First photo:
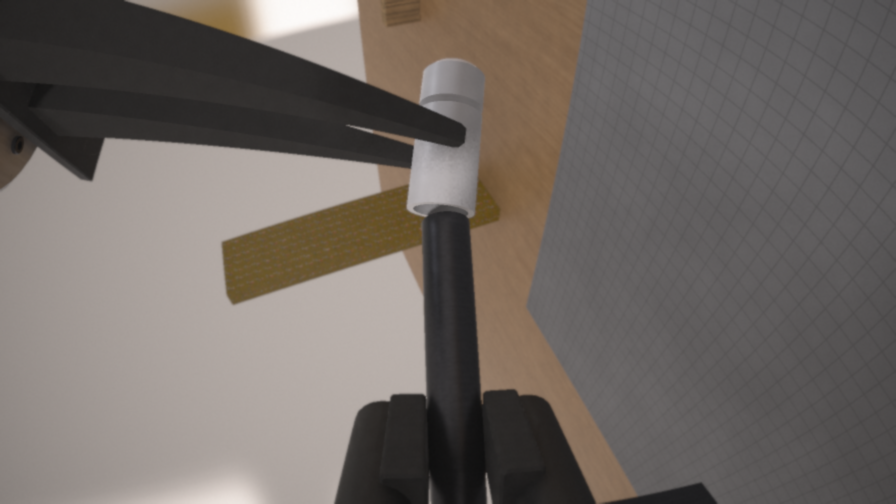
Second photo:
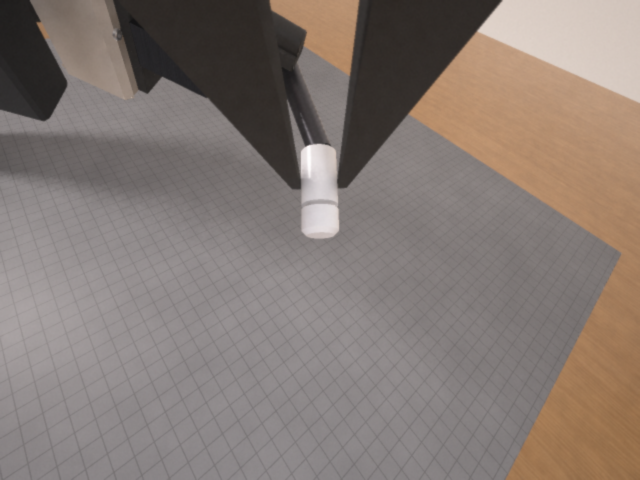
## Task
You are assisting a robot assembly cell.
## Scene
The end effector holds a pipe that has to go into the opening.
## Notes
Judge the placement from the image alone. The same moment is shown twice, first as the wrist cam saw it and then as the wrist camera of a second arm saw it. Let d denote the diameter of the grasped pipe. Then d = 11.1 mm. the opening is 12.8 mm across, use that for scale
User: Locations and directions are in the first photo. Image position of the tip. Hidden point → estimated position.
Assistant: x=445, y=223
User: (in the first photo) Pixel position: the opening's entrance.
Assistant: x=440, y=211
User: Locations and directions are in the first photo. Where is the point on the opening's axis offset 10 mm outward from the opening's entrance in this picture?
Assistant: x=436, y=254
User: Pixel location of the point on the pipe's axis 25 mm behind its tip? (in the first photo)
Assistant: x=450, y=328
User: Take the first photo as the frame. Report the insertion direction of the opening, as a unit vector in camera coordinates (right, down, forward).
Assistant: [0.09, -0.98, 0.15]
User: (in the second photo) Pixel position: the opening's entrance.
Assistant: x=318, y=153
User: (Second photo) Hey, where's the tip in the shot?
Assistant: x=319, y=150
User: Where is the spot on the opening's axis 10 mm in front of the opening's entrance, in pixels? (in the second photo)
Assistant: x=317, y=133
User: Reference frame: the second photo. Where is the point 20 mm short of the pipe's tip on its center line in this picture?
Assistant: x=305, y=114
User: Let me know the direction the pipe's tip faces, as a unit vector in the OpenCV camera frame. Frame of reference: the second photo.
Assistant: [0.33, 0.92, -0.22]
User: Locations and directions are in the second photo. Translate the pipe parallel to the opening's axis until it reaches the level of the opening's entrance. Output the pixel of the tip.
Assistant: x=319, y=155
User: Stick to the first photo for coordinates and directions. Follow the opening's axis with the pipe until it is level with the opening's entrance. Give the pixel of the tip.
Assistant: x=446, y=213
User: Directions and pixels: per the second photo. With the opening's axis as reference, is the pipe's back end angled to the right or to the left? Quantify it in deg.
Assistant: 18° left
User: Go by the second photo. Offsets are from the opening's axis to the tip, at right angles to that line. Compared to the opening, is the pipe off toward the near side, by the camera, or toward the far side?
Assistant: Toward the far side, 2 mm.
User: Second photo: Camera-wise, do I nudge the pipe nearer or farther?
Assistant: nearer
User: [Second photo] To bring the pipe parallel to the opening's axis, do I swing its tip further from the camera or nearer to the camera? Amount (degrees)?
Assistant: 1° further
